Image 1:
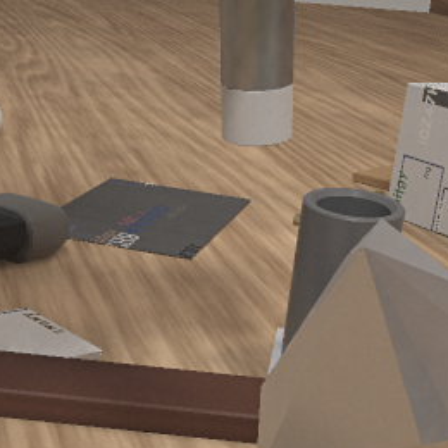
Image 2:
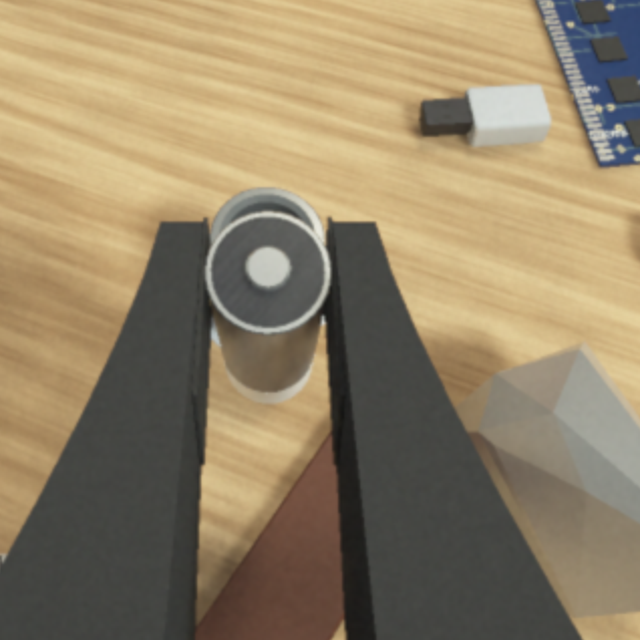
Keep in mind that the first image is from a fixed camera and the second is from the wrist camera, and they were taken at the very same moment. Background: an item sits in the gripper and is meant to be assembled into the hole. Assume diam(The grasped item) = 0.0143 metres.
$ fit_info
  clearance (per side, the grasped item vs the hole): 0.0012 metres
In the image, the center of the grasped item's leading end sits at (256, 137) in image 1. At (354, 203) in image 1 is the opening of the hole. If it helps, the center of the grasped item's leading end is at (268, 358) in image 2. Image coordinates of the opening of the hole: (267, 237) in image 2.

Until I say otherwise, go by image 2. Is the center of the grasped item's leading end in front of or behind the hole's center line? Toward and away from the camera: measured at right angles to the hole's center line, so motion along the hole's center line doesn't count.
in front
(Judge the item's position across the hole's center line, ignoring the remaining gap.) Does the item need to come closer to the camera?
No.
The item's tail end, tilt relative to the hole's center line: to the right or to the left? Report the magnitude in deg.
left, 2°
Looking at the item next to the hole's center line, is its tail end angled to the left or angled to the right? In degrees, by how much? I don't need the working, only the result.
left, 2°
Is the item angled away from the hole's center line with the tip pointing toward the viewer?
no
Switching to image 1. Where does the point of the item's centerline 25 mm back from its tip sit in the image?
(257, 7)
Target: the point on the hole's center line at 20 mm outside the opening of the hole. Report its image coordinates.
(369, 112)
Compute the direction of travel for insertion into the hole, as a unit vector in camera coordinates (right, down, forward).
[-0.07, 0.87, 0.49]
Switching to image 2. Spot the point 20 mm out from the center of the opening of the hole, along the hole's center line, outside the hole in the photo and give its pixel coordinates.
(272, 190)
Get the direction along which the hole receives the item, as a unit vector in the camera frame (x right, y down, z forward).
[-0.02, 0.53, 0.85]
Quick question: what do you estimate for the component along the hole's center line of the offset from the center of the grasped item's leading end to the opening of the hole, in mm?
17.1 mm
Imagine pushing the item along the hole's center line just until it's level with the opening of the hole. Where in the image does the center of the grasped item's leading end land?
(264, 387)
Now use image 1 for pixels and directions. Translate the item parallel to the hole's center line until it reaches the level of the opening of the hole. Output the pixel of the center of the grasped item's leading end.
(247, 218)
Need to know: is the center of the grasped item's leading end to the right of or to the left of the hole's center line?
left
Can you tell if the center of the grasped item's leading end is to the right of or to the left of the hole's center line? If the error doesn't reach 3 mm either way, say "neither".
left
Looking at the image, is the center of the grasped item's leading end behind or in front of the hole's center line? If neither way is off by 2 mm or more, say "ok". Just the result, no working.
in front
